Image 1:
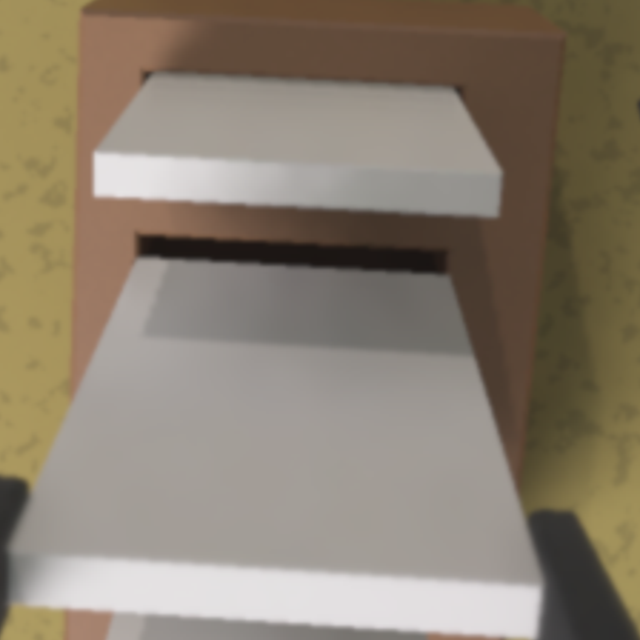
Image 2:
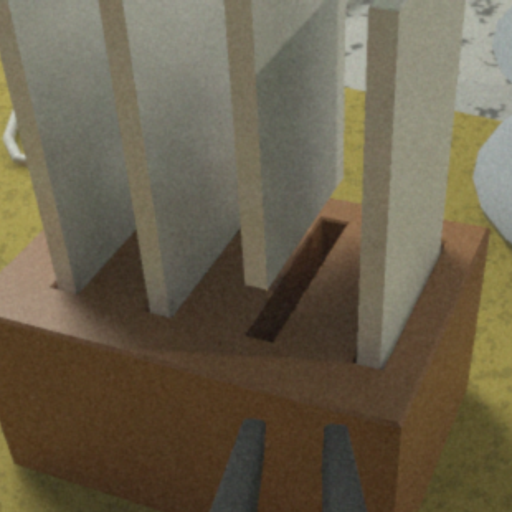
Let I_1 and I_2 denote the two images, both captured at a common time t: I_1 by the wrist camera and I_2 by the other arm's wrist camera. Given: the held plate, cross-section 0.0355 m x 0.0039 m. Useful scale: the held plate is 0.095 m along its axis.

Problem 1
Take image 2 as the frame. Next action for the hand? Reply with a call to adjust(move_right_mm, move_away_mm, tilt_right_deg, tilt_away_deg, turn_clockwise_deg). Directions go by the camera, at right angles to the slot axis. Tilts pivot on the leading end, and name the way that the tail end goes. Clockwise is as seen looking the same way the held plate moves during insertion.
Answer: adjust(0.1, 0.1, 0, 0, 0)
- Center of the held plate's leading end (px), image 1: (291, 283)
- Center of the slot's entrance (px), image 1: (291, 264)
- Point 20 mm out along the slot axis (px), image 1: (289, 302)
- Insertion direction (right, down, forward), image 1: [0.06, -0.30, 0.95]
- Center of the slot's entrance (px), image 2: (299, 274)
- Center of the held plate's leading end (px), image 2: (297, 228)
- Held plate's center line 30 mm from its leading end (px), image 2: (293, 61)
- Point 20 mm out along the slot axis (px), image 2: (296, 177)
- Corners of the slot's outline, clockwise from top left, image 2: (321, 217), (347, 222), (272, 340), (244, 333)
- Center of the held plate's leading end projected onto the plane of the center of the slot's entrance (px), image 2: (298, 275)
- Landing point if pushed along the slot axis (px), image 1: (292, 264)
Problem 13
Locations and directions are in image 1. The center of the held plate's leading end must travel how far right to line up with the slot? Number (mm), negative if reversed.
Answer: 0
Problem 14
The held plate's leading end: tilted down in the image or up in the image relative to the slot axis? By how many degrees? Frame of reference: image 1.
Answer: 0°
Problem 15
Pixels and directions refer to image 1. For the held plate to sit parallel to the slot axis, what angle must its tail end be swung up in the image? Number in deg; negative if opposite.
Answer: 0
